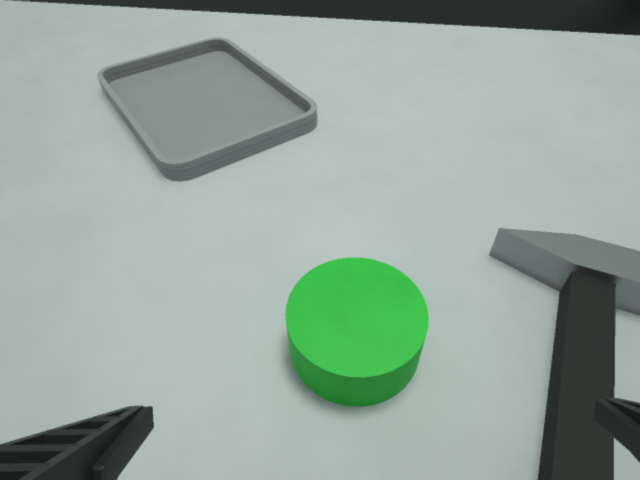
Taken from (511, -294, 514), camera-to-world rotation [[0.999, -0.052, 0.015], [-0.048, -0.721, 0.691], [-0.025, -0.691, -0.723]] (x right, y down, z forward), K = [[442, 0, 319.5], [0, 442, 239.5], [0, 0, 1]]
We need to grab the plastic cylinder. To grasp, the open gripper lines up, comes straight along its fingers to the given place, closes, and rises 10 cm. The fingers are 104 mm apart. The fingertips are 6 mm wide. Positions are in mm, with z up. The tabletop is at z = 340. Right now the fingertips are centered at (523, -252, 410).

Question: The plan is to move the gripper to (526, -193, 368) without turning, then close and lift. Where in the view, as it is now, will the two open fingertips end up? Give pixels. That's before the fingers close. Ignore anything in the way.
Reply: (225, 311) and (487, 306)

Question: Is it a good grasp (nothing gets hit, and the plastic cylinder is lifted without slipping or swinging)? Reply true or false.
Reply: false

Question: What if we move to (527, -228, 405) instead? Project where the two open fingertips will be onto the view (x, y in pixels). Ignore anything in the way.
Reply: (191, 339) and (559, 333)

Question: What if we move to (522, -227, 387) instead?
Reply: (189, 368) and (522, 362)

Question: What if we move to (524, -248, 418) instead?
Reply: (154, 386) and (608, 379)

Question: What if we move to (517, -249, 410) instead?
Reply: (131, 407) and (563, 400)

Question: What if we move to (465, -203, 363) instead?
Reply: (69, 348) and (335, 343)
